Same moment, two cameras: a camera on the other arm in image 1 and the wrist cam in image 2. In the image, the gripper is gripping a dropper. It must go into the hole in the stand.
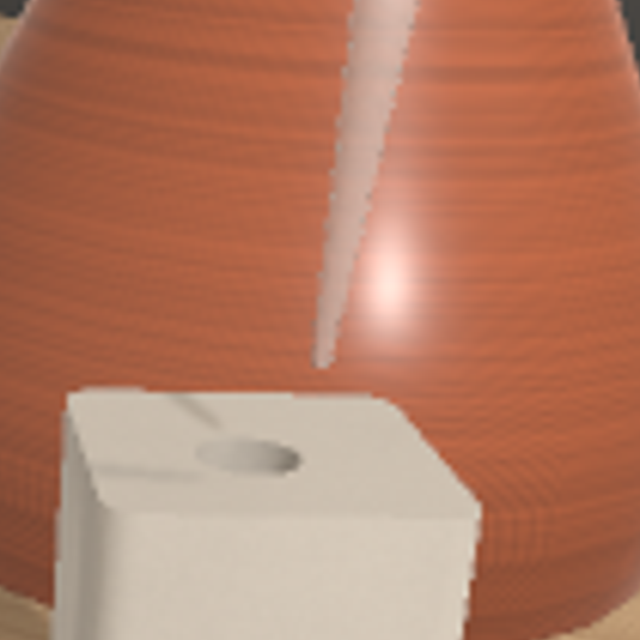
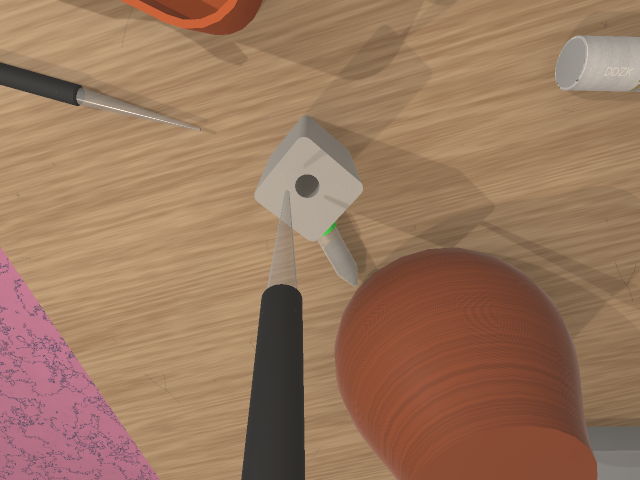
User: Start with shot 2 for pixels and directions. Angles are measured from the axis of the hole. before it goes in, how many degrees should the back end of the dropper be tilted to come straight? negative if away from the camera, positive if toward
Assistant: +8°
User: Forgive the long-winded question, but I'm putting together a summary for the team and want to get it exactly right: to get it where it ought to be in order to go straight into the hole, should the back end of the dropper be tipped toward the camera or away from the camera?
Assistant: Toward
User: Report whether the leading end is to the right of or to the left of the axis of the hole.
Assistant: left
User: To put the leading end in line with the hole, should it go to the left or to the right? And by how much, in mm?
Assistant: right, 6.7 mm
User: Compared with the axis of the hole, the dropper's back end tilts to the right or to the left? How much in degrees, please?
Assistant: right, 3°
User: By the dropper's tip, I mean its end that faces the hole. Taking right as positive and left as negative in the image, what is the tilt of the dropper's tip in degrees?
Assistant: -3°
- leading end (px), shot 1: (319, 365)
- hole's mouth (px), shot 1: (247, 455)
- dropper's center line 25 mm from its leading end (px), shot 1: (379, 33)
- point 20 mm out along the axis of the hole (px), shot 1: (272, 214)
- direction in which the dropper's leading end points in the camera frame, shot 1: [-0.13, 0.96, 0.25]
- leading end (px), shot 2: (287, 192)
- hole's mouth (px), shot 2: (307, 186)
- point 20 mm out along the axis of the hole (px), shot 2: (306, 205)
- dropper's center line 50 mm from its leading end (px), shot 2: (282, 290)
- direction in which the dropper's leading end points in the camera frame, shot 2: [-0.05, -0.55, 0.83]
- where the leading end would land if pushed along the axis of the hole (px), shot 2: (288, 183)
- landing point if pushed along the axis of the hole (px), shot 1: (306, 481)
